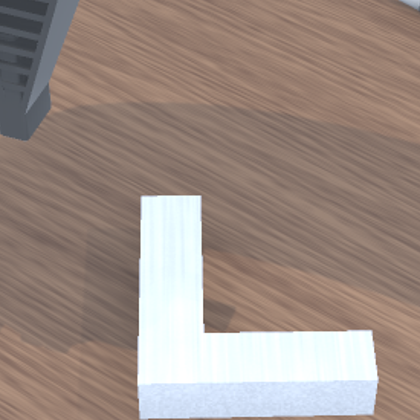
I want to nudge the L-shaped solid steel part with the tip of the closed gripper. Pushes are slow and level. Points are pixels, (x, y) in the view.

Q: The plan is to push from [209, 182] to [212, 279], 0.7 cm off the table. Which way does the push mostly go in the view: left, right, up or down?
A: down

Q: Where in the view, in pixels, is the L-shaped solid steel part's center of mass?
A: [215, 329]

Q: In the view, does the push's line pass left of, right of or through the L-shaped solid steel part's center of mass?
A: Through it

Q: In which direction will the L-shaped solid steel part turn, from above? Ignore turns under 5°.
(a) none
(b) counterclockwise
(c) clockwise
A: a
